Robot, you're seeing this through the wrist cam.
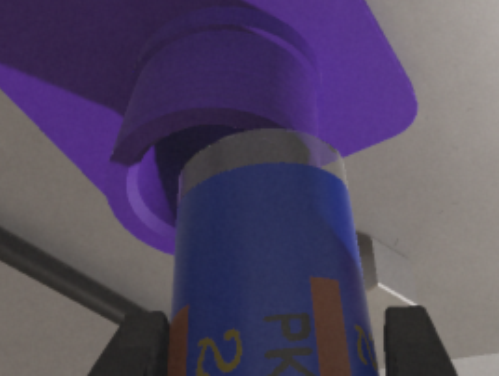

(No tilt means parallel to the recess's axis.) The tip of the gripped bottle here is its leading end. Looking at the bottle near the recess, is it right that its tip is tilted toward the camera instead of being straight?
Yes
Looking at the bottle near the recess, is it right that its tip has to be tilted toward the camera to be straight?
No
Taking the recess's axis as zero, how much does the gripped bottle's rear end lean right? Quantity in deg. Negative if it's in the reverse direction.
6
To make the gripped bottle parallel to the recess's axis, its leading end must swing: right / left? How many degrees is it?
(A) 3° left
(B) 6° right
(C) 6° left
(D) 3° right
B
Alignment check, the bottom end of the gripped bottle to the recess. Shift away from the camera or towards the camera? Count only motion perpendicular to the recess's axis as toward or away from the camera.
Away
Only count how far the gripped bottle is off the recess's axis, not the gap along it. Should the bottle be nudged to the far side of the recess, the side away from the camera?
Yes
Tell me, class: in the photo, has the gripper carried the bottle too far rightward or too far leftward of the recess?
It has carried it too far rightward.
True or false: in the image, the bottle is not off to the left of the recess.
True
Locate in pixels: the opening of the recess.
(214, 190)
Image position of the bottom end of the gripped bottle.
(262, 170)
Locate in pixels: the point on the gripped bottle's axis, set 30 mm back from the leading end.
(270, 320)
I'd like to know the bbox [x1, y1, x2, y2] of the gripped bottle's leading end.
[189, 128, 333, 206]
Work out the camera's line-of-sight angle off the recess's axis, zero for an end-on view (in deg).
49°
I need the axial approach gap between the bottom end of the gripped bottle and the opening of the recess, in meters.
0.0056 m
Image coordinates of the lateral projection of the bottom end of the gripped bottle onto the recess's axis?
(211, 209)
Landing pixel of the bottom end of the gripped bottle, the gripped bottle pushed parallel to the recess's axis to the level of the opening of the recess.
(263, 151)
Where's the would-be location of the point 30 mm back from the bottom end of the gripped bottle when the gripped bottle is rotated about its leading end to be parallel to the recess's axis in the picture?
(255, 301)
